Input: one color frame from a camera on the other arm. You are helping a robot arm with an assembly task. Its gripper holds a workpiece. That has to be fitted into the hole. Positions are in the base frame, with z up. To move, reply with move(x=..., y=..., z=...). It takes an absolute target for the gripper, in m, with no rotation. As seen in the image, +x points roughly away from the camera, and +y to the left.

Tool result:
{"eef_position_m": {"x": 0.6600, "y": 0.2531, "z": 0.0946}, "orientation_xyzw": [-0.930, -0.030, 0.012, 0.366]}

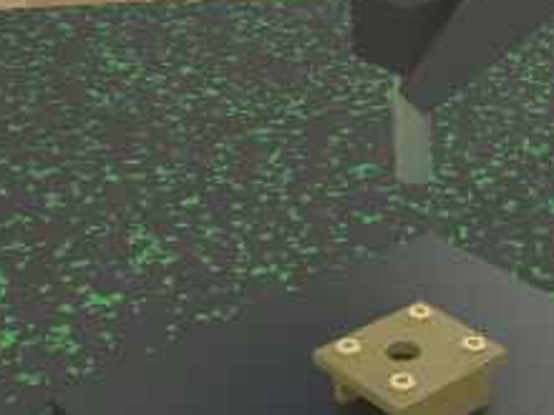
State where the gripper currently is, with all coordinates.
{"x": 0.6600, "y": 0.2531, "z": 0.0946}

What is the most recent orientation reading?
[-0.930, -0.030, 0.012, 0.366]
